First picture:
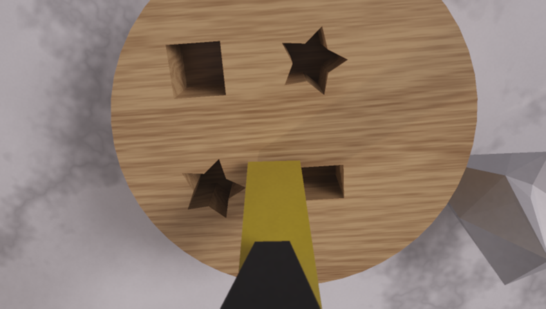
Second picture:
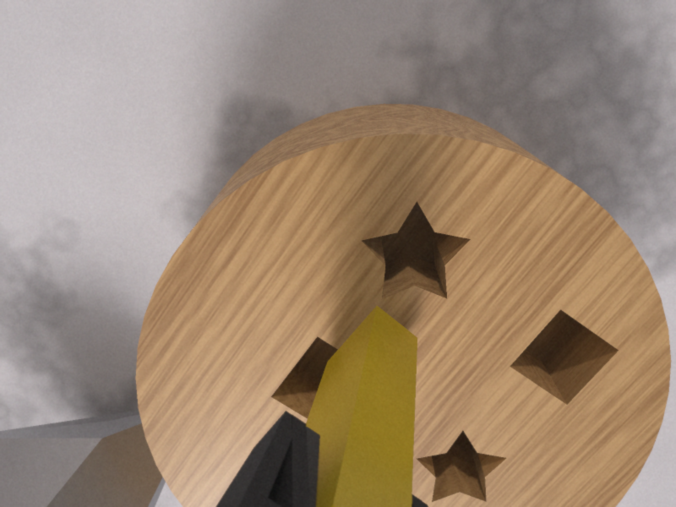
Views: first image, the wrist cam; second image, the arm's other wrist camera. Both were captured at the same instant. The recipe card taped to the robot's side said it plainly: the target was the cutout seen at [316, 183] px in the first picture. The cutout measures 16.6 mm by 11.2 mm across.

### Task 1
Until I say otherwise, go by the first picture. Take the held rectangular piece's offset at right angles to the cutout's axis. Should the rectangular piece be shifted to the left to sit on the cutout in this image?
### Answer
No
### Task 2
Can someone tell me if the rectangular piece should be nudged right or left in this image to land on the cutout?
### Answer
It should be nudged right.
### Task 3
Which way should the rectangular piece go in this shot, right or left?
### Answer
It should go right.
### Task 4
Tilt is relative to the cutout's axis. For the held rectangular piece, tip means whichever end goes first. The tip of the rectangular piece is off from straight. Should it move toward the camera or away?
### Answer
away
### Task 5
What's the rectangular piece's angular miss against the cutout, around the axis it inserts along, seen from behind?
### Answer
3 degrees clockwise
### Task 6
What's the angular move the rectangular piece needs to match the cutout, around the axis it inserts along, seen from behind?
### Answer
3 degrees counterclockwise
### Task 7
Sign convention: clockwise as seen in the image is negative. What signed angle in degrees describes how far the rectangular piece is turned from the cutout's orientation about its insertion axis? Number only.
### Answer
-3
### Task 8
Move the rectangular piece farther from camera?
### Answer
Yes
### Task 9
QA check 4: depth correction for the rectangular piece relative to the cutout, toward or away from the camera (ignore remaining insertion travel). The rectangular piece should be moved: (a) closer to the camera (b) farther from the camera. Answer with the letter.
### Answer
b
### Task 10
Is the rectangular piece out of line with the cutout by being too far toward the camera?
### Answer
Yes
